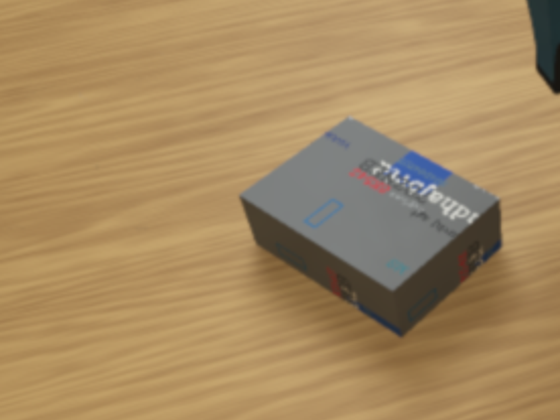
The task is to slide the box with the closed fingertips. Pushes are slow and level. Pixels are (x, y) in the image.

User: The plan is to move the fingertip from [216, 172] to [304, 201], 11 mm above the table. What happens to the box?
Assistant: It slides along with almost no turn.
